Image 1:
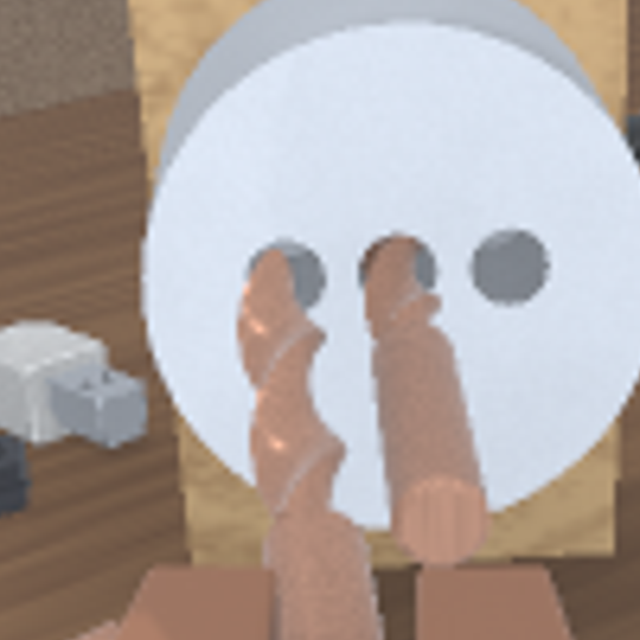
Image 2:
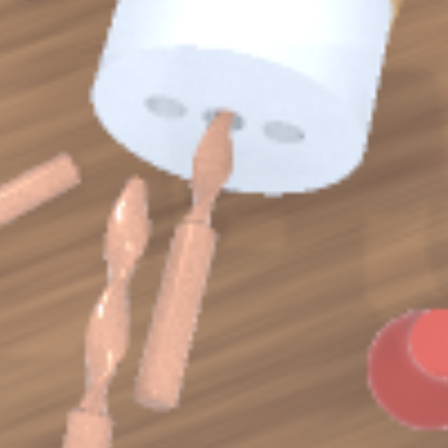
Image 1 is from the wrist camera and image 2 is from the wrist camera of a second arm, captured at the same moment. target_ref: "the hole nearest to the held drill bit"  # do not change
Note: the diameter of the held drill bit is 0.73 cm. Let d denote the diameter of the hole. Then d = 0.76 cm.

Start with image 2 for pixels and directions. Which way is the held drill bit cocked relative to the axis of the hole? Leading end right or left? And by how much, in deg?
left, 4°
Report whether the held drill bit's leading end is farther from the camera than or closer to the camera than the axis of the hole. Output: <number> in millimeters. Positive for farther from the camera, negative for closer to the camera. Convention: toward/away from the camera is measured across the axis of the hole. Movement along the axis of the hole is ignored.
-5.8
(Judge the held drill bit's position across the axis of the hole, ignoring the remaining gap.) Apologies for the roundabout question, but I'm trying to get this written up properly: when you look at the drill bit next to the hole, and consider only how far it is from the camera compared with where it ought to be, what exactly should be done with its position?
Move it farther from the camera
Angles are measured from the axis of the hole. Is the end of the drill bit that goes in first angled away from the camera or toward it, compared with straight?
toward
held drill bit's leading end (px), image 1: (274, 287)
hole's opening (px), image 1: (285, 279)
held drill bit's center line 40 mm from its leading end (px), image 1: (313, 546)
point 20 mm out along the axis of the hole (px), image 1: (287, 357)
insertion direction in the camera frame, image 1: [-0.07, -0.54, 0.84]
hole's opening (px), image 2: (165, 107)
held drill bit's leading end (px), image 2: (137, 184)
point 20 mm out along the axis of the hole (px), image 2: (139, 205)
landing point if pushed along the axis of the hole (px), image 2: (162, 89)
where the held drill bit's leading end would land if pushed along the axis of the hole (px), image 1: (274, 218)
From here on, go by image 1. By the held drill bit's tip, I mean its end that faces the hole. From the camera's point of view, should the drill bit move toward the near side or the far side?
Toward the far side.
